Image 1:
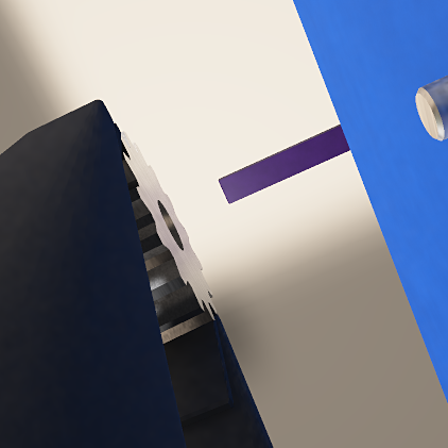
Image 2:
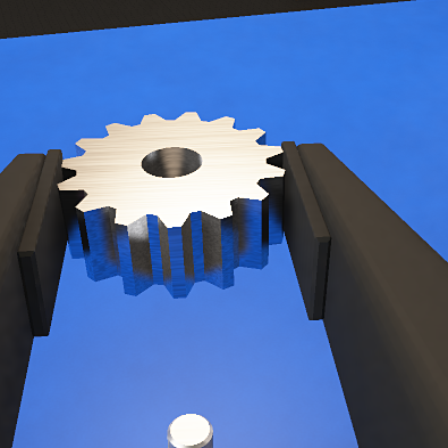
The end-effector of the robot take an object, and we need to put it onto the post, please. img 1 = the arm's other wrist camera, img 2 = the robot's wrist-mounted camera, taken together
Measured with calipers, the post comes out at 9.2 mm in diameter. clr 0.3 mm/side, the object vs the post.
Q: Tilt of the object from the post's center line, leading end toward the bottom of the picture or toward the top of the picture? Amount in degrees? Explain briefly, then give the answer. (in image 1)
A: Leading end at (170, 225)
10 mm back along its center line: (120, 250)
If it were straight, that would be at (119, 248)
The difference has a component of 2.5 px toward the bottom of the picture
At about 5.69 px/mm, that's 2.5 / 5.69 = 0.4 mm
Its back end leans asin(0.4 / 10) = 2° that way, so its leading end points toward the top of the picture
Final answer: Up, 2°
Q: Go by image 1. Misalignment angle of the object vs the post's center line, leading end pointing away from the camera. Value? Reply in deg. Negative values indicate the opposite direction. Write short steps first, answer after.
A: If it were straight, the object would be seen about 98° from end-on
It's seen about 97° from end-on
Its back end leans 98 - 97 = 1° nearer to the camera, so its leading end points further from the camera
Final answer: 1
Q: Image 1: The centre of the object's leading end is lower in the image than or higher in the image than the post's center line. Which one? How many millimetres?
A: Higher, 0.8 mm
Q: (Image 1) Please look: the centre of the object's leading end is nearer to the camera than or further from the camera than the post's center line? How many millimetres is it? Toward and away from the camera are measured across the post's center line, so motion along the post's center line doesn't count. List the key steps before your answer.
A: Image 1: leading end at (170, 225), post at (426, 116)
Image 2: leading end at (177, 227), post at (190, 429)
Let g be the gap along the axis, d the offset away from image 1's camera, and s the offset downward in image 1
s ≈ -0.8 mm
In image 1 it looks 44.9 mm out along the axis: 0.97 g + 0.26 d = 44.9
In image 2 it looks 32.6 mm out along the axis: 0.66 g + 0.66 d - 0.35 s = 32.6
Solving: g = 45.3 mm, d = 3.7 mm
Final answer: Further, 3.7 mm
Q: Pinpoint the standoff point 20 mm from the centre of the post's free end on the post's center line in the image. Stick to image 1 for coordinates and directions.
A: (310, 167)
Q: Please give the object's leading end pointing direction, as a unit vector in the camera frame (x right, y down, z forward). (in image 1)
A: [0.89, -0.44, -0.11]
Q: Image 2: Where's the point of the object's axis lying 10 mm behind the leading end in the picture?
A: (173, 177)
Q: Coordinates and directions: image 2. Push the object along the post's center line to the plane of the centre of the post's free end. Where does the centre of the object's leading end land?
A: (185, 416)
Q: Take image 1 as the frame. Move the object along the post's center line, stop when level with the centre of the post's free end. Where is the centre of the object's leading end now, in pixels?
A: (419, 114)
